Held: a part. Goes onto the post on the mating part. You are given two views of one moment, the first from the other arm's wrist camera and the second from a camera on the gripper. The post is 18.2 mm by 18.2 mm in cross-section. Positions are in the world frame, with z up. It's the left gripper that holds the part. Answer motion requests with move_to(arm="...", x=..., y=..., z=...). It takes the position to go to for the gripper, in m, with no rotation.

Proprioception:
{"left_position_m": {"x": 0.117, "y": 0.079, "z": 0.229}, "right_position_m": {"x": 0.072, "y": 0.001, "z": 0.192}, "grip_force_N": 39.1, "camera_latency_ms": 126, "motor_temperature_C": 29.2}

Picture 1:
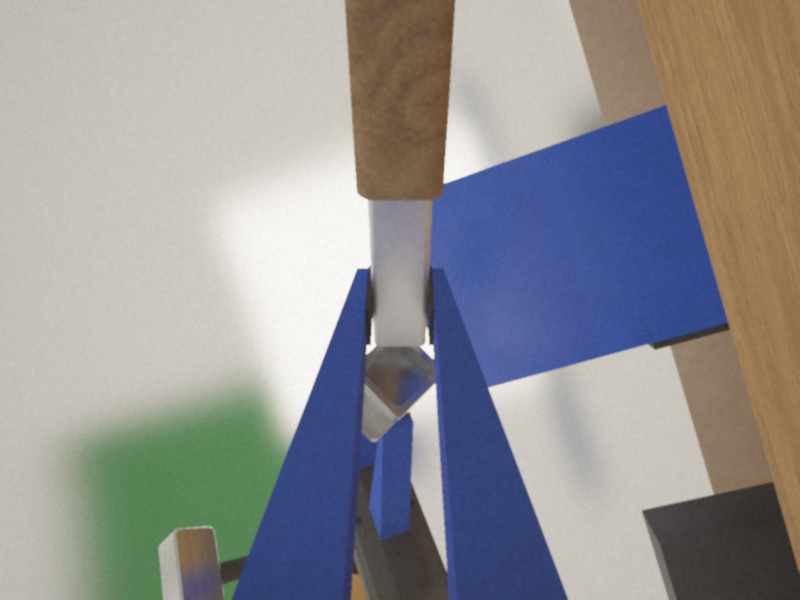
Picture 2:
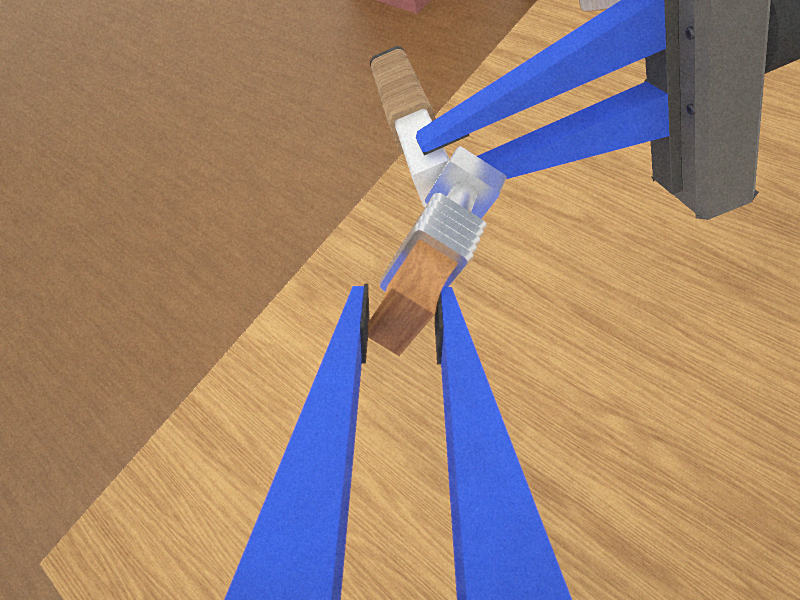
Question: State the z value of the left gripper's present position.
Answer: 0.229 m
